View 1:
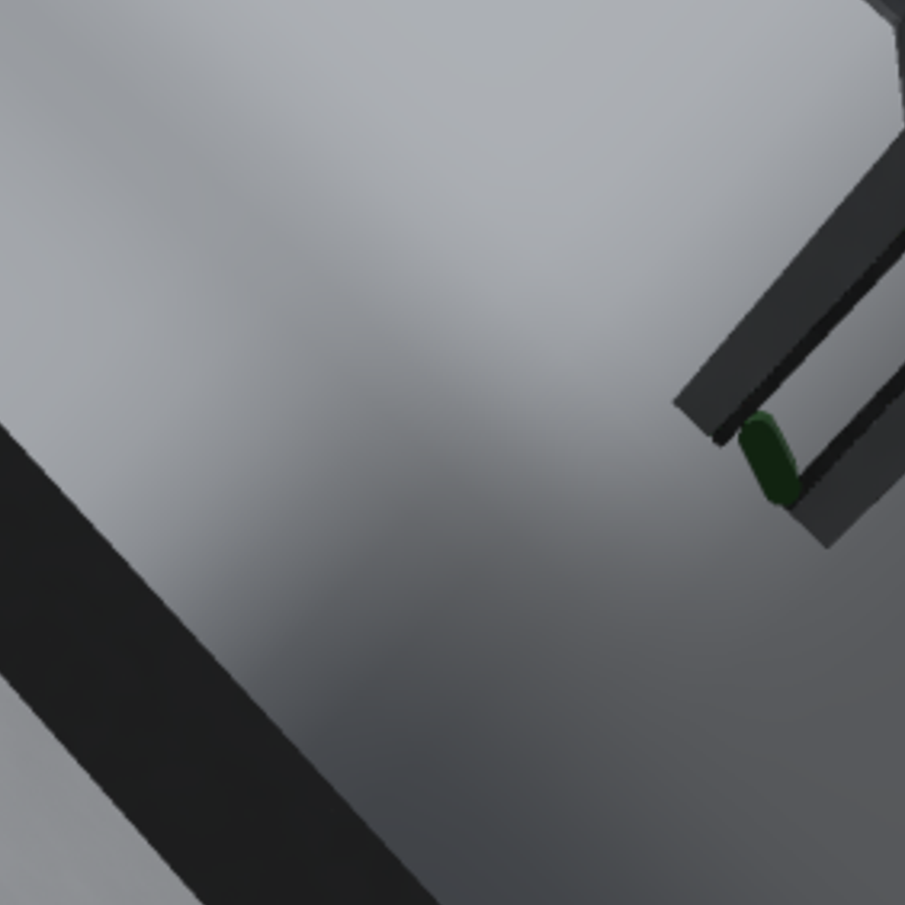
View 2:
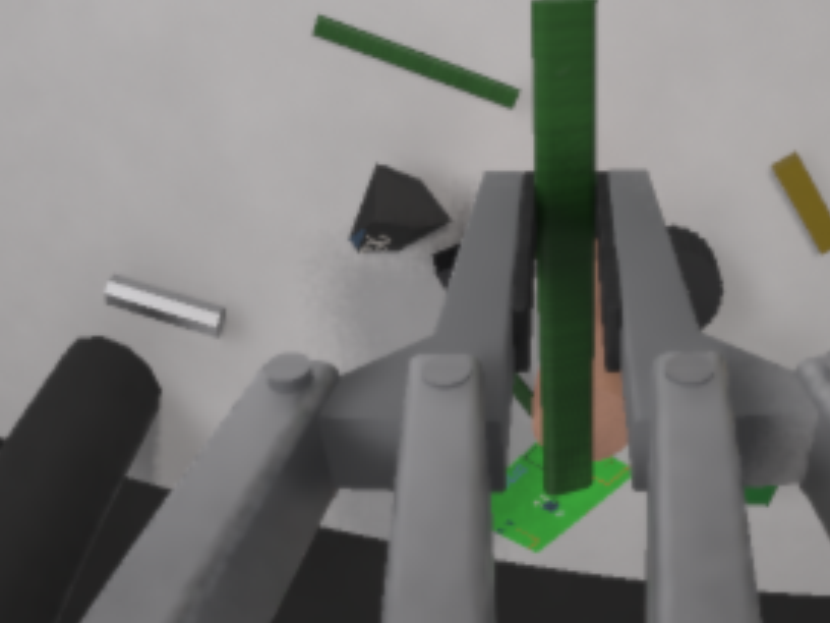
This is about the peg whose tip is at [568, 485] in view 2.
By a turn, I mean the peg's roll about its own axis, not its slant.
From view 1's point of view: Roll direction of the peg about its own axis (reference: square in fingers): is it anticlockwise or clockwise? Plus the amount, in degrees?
clockwise, 20°
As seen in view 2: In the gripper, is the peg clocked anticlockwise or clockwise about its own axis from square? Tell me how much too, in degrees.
anticlockwise, 20°
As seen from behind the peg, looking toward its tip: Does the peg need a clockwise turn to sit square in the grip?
yes
